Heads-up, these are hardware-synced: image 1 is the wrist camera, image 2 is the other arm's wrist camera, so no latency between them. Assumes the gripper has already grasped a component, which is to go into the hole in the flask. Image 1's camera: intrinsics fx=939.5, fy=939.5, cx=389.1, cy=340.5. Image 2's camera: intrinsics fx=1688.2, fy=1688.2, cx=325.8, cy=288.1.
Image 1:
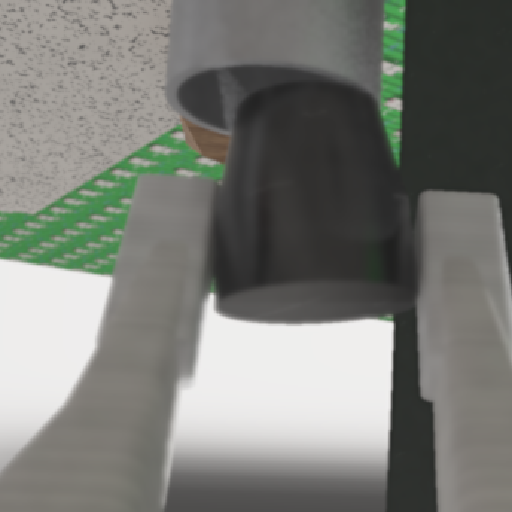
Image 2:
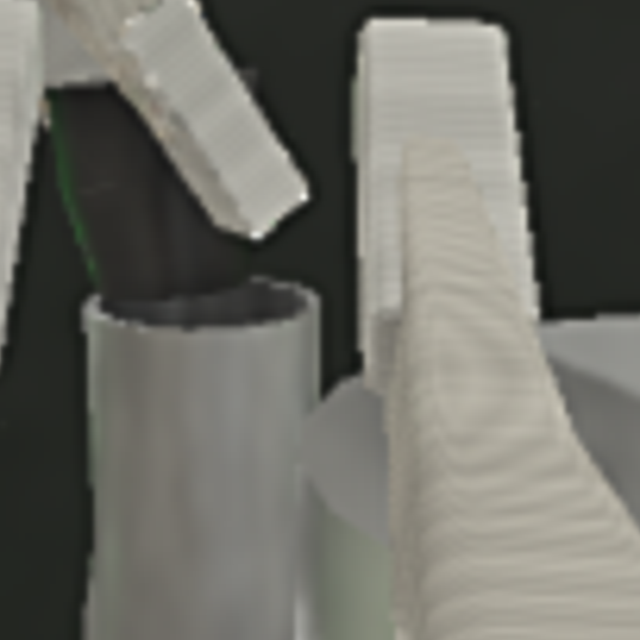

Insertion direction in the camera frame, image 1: [0.04, -0.99, 0.14]
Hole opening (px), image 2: (202, 301)

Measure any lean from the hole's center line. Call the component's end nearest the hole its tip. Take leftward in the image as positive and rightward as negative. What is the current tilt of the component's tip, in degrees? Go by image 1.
6°

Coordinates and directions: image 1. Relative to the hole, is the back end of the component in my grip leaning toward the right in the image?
Yes
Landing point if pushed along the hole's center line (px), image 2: (174, 296)
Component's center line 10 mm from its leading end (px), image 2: (166, 206)
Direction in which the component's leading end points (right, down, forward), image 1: [-0.07, -0.98, 0.17]
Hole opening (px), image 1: (274, 106)
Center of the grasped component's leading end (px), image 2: (174, 287)

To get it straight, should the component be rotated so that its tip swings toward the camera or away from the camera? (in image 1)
Toward the camera
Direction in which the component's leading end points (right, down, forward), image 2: [0.09, 0.98, 0.16]
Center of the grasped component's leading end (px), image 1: (307, 112)
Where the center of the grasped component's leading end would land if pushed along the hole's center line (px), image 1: (308, 104)

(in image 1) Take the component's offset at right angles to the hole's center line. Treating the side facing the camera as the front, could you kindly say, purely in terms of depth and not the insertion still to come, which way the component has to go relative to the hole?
Toward the back

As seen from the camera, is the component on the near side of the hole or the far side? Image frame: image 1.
near
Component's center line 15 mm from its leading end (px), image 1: (313, 222)
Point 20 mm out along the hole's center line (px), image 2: (198, 138)

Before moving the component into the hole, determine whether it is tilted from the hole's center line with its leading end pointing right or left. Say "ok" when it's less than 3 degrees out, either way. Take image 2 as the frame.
Right

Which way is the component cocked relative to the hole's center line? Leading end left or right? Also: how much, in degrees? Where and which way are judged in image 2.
Right, 4 degrees
